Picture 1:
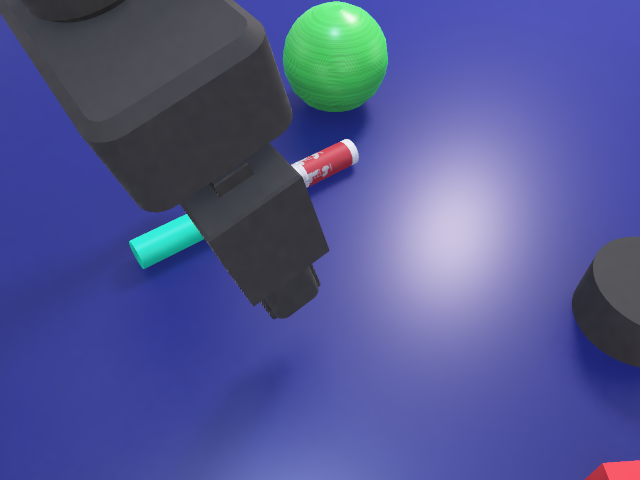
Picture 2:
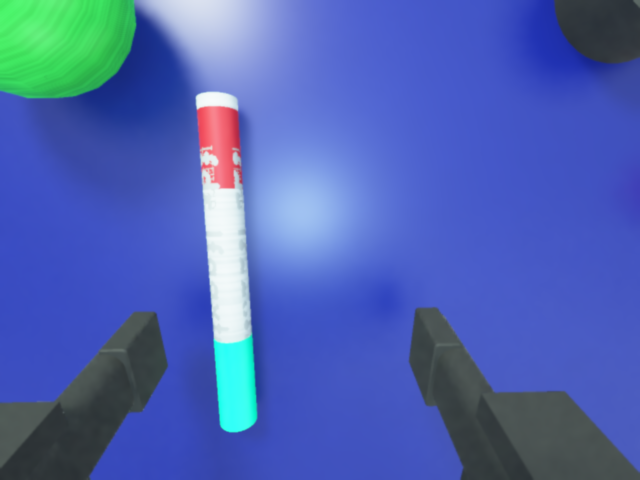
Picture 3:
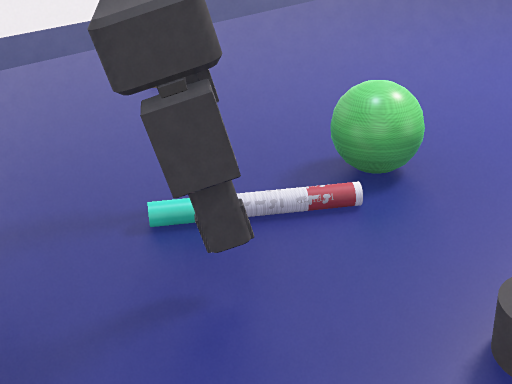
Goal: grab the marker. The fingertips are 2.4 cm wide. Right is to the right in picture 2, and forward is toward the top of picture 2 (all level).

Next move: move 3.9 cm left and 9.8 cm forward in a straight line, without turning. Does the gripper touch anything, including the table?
Yes
